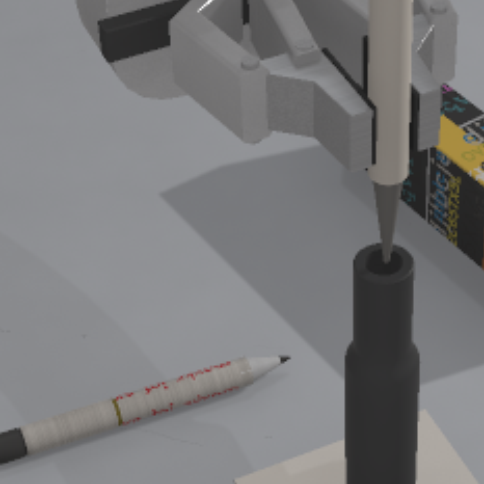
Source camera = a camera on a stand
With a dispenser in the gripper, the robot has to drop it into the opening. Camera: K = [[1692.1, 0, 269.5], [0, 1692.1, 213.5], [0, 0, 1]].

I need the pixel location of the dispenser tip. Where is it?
(386,260)

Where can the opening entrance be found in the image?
(383,262)

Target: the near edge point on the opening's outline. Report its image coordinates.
(383,275)

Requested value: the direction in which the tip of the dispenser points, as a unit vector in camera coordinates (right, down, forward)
[0.03, 0.76, 0.65]

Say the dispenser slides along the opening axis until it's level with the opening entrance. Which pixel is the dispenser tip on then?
(386,264)
